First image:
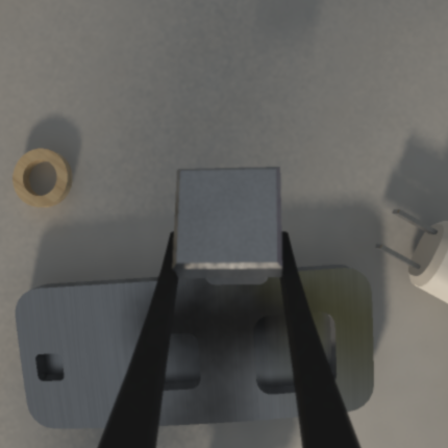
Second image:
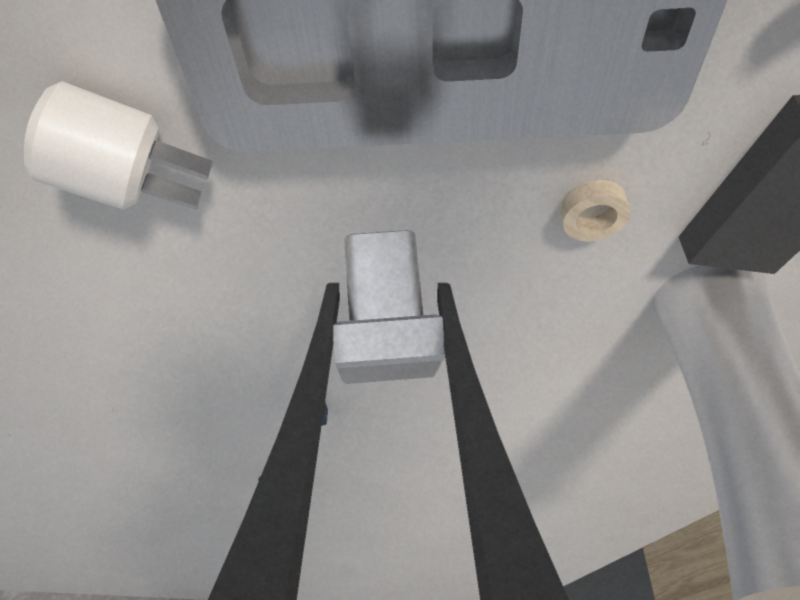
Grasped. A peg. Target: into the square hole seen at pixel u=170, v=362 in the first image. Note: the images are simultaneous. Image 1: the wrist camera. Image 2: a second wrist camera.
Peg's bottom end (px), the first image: (237, 254)
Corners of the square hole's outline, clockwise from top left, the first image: (138, 335), (196, 332), (201, 388), (144, 391)
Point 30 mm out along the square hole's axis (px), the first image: (160, 390)
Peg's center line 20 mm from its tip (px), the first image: (231, 231)
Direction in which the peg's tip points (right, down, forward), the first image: [0.08, 0.28, 0.96]
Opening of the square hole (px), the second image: (476, 41)
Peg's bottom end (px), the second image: (379, 245)
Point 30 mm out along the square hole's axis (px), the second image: (488, 127)
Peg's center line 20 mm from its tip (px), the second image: (386, 324)
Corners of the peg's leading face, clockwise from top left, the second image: (343, 233), (415, 228), (412, 255), (347, 259)
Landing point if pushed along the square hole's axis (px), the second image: (381, 171)
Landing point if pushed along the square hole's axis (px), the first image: (234, 248)
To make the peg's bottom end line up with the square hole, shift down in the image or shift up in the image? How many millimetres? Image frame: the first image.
37 mm down
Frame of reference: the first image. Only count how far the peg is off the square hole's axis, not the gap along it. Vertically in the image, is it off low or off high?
High
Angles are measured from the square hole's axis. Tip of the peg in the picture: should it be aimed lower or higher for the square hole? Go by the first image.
higher
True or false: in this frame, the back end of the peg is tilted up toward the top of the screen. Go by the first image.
True
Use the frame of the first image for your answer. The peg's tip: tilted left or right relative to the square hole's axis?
Right
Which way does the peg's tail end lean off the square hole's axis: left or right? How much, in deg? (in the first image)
5° left
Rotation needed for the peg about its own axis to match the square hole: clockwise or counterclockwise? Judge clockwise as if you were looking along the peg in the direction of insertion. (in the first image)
Counterclockwise
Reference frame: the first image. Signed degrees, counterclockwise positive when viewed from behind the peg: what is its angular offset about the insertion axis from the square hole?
-4
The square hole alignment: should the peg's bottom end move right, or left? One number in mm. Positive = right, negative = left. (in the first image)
-21
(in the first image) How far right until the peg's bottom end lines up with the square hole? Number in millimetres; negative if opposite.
-21
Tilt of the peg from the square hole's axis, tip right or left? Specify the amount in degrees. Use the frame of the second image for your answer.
4° left
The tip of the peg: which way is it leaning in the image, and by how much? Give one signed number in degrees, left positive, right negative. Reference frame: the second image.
4°
